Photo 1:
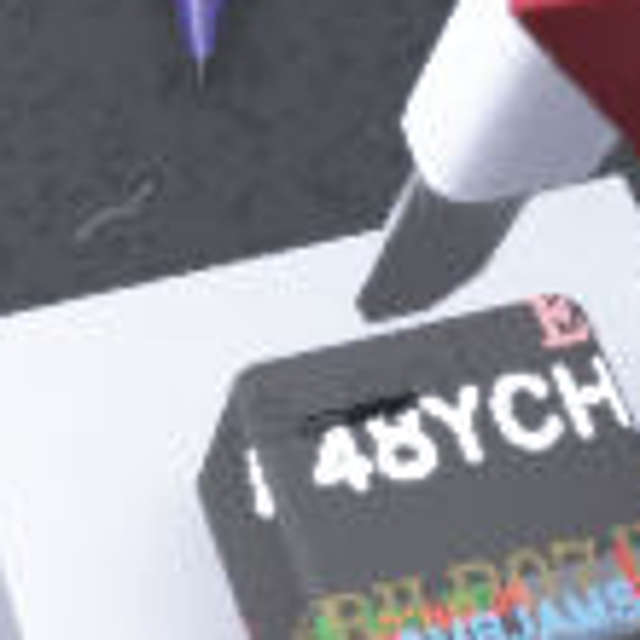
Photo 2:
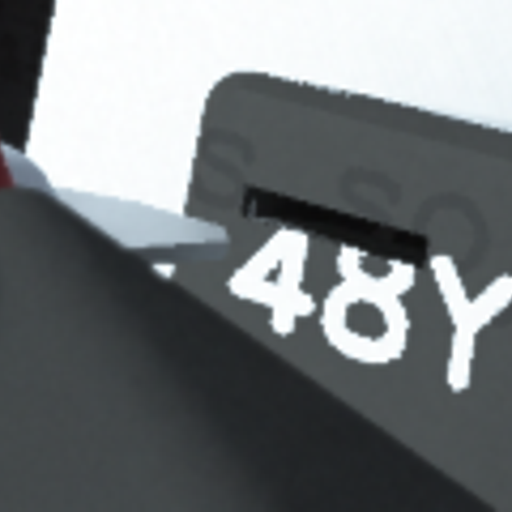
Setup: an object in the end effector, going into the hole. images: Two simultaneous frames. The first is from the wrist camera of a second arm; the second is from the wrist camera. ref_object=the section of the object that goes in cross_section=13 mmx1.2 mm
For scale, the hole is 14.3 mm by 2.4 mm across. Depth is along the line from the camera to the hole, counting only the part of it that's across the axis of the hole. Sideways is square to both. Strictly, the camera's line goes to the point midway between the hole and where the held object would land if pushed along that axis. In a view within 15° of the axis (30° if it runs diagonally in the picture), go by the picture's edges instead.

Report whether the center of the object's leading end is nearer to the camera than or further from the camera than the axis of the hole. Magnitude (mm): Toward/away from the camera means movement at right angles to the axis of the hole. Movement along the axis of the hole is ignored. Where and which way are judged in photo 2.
Further, 2 mm
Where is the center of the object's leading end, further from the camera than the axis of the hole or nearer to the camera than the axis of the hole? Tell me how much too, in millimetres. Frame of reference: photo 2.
Further, 2 mm
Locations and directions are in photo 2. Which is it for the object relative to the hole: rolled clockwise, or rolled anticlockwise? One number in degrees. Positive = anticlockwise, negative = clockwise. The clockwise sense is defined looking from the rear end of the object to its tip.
0
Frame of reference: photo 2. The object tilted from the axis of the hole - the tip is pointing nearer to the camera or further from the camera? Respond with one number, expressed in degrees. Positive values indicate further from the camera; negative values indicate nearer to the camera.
-1
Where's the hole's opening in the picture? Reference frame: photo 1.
(356, 414)
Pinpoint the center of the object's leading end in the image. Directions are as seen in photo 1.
(396, 316)
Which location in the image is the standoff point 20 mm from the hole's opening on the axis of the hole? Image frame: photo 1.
(396, 337)
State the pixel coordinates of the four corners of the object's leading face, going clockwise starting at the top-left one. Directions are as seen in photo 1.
(365, 320), (425, 306), (427, 311), (367, 325)
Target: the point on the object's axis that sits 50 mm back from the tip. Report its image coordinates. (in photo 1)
(544, 63)
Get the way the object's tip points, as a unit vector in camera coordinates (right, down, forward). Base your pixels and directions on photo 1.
[0.03, 0.37, 0.93]
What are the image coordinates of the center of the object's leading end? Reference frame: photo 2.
(178, 217)
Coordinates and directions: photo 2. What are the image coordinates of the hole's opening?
(333, 226)
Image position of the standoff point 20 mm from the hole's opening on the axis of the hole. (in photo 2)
(243, 219)
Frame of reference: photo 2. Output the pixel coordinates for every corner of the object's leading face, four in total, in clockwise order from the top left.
(136, 200), (223, 227), (221, 235), (134, 209)
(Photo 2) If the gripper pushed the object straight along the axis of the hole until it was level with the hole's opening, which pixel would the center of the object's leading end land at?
(306, 227)
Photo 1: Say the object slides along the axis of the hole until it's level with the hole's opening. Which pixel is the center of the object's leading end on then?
(342, 424)
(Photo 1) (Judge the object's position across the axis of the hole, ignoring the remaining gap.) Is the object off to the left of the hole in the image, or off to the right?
It's off to the left.
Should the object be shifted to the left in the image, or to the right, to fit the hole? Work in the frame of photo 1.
It should be shifted to the right.
